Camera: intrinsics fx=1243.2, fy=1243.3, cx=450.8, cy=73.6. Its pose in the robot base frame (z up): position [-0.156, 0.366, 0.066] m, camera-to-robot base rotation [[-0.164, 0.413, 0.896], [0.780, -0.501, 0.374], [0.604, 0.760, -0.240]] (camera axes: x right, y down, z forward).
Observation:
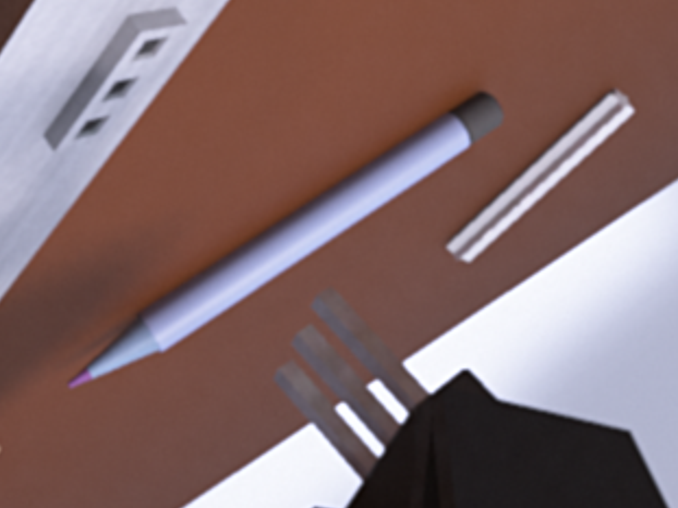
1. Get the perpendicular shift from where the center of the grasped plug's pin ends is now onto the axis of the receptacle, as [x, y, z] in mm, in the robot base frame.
[-0.5, -0.6, 0.0]
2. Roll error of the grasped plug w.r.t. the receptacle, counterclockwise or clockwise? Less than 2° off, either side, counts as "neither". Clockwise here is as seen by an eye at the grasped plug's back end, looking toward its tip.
counterclockwise
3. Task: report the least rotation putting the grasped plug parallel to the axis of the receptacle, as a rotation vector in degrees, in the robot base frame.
[5, 7, 0]
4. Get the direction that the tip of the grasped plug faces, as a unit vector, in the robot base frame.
[0.12, -0.09, -0.99]
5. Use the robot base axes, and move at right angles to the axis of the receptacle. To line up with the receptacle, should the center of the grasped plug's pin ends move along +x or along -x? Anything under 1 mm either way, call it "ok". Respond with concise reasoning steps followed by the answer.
Move right ≈ -0.5 mm, along [-0.17, 0.99, 0.00]
Move farther from the camera ≈ -0.6 mm, along [0.99, 0.17, 0.00]
x: -0.5 × -0.17 + -0.6 × 0.99 = -0.5 mm
Answer: ok
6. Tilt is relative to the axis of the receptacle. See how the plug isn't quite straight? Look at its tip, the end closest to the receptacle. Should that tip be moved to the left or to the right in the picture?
Right
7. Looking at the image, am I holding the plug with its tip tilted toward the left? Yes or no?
Yes
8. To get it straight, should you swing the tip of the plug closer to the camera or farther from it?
closer
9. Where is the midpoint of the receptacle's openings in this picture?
(120, 89)
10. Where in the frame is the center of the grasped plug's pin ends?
(301, 334)
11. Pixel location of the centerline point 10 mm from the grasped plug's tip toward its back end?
(388, 431)
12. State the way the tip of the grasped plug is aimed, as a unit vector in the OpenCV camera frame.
[-0.69, -0.66, 0.31]
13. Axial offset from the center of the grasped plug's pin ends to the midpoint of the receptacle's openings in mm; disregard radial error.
24.7 mm
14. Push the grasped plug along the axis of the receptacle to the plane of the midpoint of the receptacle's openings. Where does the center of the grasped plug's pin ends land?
(126, 88)
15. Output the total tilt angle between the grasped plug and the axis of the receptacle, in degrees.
9°
